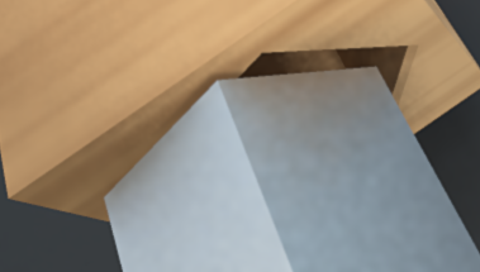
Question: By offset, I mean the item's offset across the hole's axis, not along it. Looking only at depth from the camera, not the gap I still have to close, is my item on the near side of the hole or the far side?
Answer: It's on the near side.

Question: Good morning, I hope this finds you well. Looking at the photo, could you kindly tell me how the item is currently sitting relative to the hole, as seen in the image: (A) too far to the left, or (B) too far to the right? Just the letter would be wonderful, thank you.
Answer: A

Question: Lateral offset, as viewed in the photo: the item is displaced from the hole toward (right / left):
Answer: Left
